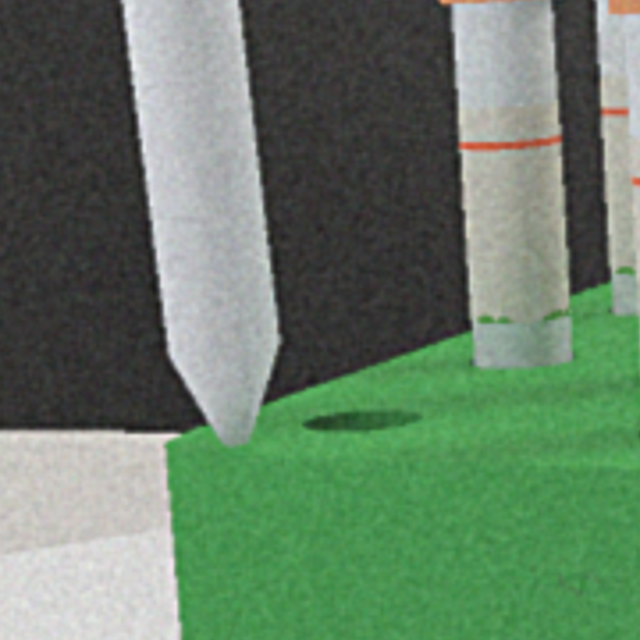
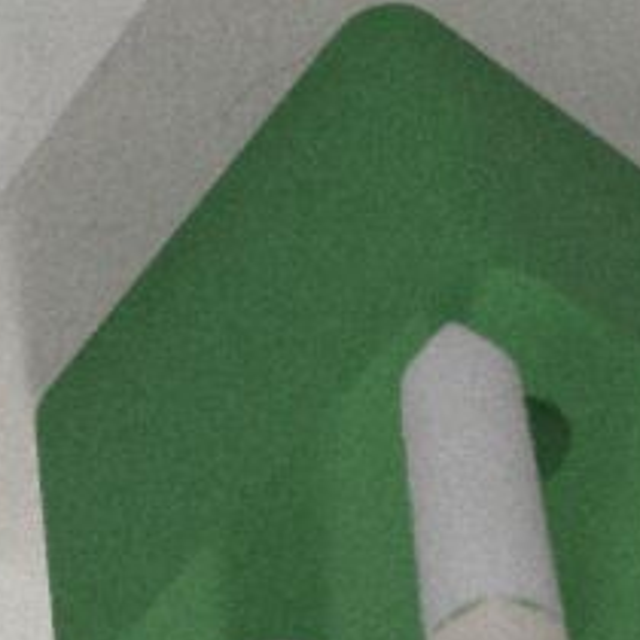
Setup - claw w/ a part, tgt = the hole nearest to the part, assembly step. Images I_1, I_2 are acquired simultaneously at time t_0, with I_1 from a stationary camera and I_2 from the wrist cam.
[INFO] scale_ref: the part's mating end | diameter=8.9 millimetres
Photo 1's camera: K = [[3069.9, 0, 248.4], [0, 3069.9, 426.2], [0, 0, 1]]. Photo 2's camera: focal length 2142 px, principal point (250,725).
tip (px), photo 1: (236,441)
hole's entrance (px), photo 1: (362,420)
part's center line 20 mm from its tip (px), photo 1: (206,204)
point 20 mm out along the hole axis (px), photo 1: (345,183)
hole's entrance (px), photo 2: (510,447)
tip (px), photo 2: (452,335)
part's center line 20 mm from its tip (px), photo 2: (472,481)
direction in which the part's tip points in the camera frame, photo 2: [0.00, -0.65, 0.76]
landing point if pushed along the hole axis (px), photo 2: (451,333)
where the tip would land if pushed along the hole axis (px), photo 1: (236,445)
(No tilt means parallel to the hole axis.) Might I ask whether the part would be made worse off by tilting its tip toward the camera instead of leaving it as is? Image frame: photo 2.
No
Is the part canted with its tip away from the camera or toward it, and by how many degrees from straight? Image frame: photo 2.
Tip away from the camera, 6°
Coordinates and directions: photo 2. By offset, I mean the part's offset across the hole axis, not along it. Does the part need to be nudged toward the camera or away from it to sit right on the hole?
Away from it
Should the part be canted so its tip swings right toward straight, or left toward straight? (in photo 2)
Left
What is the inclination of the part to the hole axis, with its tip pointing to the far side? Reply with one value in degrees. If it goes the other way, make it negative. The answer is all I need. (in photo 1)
8
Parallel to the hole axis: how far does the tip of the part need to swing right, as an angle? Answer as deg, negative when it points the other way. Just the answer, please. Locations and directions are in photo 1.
-2
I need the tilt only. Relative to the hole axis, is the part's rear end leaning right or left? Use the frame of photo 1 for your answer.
left
